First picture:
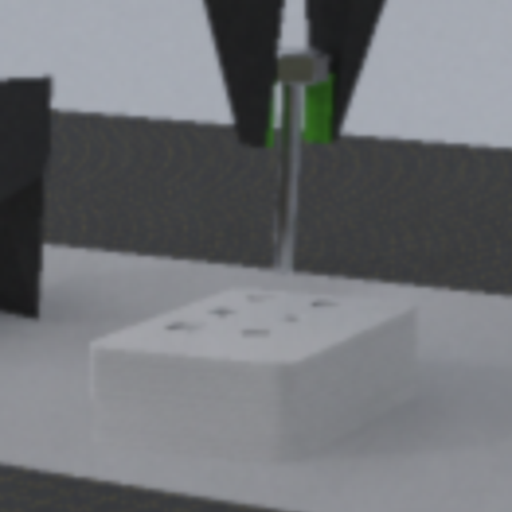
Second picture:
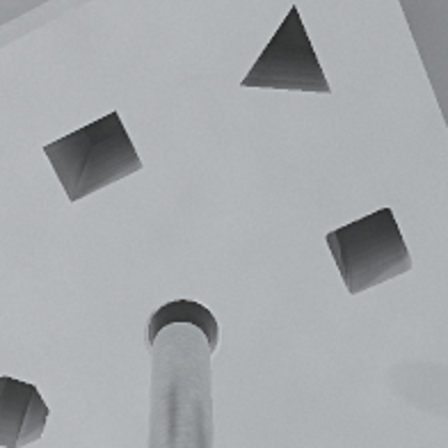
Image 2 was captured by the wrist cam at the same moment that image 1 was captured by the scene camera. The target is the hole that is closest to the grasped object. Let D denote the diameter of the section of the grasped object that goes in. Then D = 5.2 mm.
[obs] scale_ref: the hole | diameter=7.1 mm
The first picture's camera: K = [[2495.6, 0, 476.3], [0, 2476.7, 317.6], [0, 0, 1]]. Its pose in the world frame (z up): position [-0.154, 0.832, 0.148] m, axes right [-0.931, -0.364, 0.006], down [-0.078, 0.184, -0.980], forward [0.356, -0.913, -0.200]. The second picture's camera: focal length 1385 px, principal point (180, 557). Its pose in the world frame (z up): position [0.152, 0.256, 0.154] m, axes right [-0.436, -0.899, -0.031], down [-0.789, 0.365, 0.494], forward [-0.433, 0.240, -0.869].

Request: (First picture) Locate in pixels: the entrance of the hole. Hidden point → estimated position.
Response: (291, 317)
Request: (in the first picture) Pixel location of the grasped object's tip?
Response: (283, 275)
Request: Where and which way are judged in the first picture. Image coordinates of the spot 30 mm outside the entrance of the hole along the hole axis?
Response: (290, 199)
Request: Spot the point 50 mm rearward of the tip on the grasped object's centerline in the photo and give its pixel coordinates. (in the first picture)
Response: (292, 77)
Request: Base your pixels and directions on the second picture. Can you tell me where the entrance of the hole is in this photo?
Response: (183, 335)
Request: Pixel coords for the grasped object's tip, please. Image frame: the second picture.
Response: (180, 339)
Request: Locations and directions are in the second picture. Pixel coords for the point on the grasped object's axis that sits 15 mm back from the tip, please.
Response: (180, 413)
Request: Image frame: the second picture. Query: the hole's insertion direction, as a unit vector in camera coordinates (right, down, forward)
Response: [0.03, -0.49, 0.87]
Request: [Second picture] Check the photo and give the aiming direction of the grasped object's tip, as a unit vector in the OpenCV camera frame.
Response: [0.00, -0.54, 0.84]
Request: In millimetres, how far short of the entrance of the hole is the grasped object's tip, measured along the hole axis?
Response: 10.3 mm
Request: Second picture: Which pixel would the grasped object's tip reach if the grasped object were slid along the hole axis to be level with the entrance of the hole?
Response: (184, 301)
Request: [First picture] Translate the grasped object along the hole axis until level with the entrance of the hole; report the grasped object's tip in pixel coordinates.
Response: (283, 315)
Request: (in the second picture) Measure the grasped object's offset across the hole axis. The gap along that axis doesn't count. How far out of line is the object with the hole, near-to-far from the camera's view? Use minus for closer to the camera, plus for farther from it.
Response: -3.4 mm
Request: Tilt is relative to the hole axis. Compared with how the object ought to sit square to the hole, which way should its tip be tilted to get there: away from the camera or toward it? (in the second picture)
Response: Away from the camera
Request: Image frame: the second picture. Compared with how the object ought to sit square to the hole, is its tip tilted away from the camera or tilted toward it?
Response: Toward it
